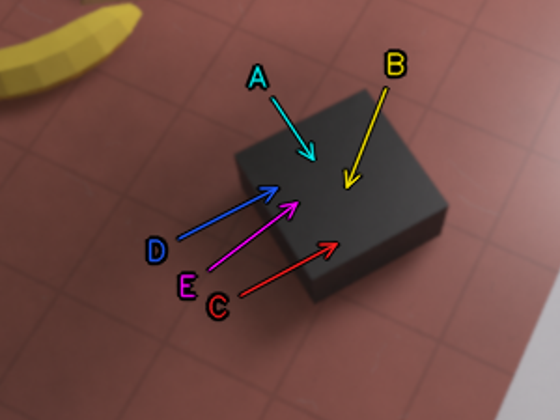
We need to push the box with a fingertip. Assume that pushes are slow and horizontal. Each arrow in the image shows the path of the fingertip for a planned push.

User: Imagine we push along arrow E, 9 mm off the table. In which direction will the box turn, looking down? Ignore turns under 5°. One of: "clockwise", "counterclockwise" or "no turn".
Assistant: clockwise
